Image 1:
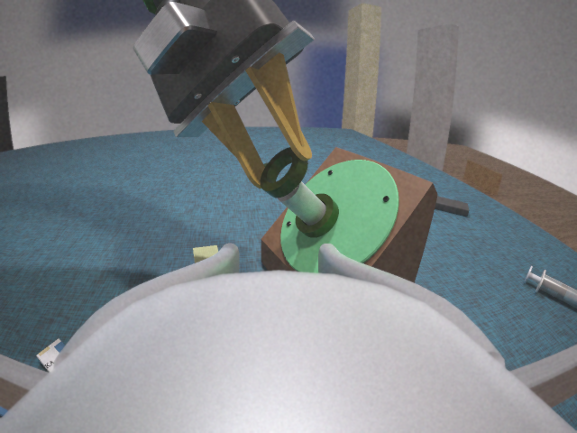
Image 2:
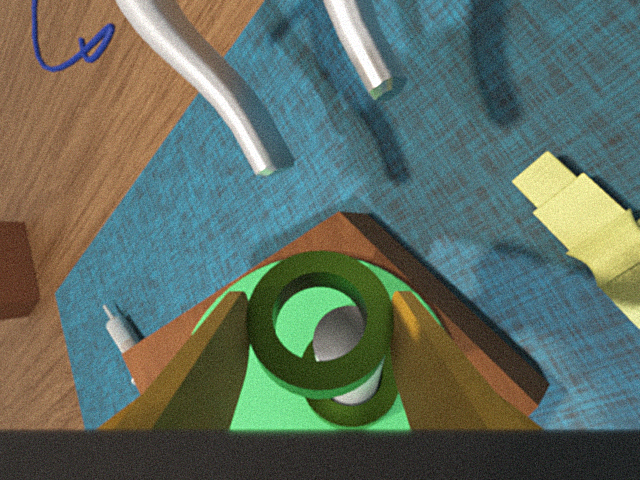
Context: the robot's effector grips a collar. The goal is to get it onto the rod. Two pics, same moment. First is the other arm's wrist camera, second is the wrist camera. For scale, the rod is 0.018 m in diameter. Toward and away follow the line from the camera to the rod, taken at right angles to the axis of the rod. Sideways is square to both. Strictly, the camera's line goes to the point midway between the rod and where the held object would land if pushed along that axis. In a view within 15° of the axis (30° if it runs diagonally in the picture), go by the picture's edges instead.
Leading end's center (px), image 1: [287, 175]
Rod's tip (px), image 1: [287, 188]
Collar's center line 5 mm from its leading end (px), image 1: [282, 171]
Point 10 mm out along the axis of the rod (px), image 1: [277, 179]
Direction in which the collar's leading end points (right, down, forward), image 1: [0.65, 0.47, 0.59]
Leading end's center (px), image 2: [319, 326]
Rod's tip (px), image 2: [349, 339]
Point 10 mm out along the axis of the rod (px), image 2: [349, 324]
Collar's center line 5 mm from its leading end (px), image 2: [319, 318]
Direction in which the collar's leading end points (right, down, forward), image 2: [0.00, 0.55, 0.84]
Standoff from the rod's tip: 8.9 mm
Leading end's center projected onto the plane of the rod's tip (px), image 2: [322, 340]
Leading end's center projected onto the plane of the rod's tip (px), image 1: [296, 184]
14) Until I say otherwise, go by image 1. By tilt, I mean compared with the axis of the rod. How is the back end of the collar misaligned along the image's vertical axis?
Tilted down
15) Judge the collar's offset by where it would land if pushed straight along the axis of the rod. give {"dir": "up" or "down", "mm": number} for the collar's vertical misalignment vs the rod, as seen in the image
{"dir": "up", "mm": 5.7}
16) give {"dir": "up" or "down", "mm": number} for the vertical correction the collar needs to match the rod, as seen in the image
{"dir": "down", "mm": 5.7}
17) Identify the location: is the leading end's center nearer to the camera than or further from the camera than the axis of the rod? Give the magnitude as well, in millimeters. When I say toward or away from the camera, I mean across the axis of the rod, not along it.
3.4 mm nearer
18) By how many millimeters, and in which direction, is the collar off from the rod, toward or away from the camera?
3.4 mm toward the camera
